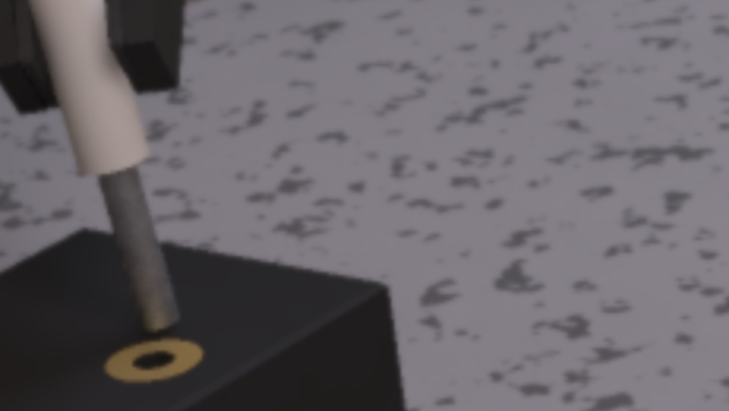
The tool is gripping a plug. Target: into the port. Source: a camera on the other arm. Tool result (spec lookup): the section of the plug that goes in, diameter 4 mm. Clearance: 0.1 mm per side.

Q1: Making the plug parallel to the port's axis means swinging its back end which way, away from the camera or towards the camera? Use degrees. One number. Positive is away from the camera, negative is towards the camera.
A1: -2

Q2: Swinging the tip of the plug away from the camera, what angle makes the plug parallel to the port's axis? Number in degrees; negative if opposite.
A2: +2

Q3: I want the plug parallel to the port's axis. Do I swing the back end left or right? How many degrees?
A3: Right, 6 degrees

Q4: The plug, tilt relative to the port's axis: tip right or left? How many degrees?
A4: Right, 6 degrees

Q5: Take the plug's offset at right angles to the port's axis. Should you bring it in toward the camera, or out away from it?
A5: In toward the camera

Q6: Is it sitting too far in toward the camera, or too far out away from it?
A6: Too far out away from it
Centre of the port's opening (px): (154, 360)
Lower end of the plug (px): (161, 327)
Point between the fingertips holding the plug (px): (85, 78)
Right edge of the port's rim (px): (175, 357)
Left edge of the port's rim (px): (132, 364)
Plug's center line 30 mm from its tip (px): (80, 45)
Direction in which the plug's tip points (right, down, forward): [0.23, 0.90, 0.38]
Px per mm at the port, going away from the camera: 4.0
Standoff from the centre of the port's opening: 0.3 mm
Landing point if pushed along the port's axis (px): (162, 330)
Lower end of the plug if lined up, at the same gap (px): (153, 358)
